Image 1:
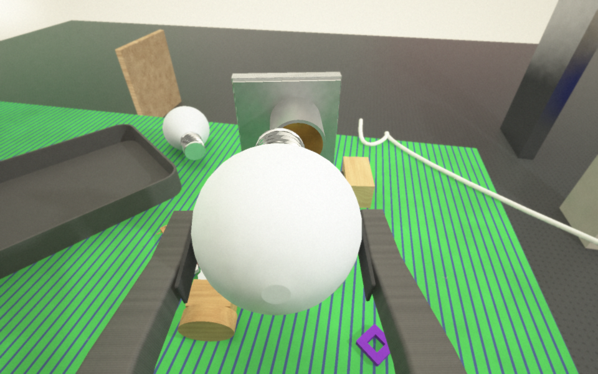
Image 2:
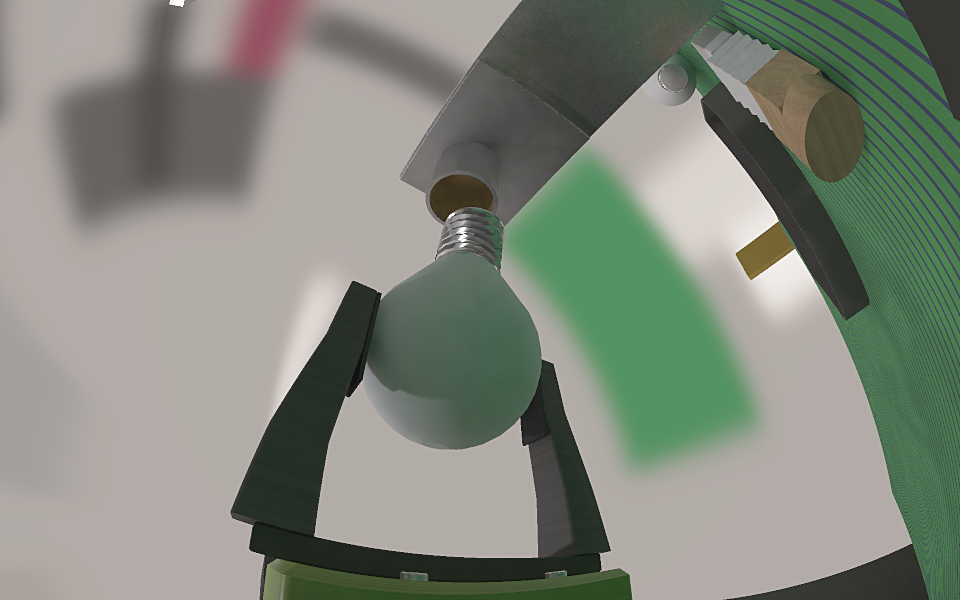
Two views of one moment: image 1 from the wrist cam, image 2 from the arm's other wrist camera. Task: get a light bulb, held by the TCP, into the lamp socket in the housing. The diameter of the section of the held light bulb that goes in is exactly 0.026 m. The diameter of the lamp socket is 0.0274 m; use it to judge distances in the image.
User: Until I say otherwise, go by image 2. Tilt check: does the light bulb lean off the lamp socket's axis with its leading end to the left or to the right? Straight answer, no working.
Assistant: Right

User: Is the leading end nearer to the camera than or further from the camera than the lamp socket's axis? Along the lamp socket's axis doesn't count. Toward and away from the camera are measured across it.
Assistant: Further

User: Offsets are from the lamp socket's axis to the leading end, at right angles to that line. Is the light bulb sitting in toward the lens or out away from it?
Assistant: out

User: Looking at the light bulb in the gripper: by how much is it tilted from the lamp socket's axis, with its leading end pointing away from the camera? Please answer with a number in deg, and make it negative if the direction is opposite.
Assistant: -5.8

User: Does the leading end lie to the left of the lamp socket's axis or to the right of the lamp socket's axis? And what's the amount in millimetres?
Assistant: Right, 7.3 mm

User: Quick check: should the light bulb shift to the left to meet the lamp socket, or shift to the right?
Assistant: It should shift to the left.
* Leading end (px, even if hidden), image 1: [280, 150]
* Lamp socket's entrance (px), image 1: [297, 145]
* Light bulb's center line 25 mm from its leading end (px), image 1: [279, 175]
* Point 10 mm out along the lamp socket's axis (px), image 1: [298, 156]
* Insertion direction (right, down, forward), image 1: [-0.05, -0.63, 0.77]
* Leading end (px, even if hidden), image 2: [474, 228]
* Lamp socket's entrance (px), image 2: [461, 202]
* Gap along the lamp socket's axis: 8.4 mm
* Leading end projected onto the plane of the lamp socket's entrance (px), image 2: [476, 216]
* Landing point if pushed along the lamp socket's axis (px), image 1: [280, 141]

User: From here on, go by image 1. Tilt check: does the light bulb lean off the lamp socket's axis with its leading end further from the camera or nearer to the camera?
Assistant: Further

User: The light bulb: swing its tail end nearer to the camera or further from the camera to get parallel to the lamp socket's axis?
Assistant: Further

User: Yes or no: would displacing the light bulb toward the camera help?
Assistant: No

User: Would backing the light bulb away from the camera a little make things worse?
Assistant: No
